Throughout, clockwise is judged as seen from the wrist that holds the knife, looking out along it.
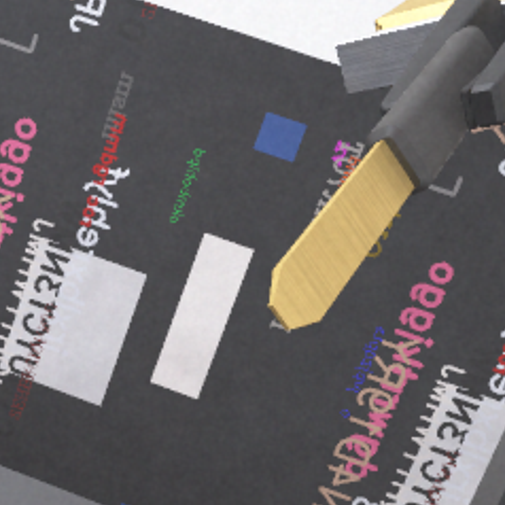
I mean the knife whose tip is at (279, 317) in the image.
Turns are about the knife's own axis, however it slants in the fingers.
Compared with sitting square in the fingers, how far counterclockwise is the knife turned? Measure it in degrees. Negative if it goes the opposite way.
-16.8
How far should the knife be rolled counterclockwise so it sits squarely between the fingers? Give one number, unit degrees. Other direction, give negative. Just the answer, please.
16.8
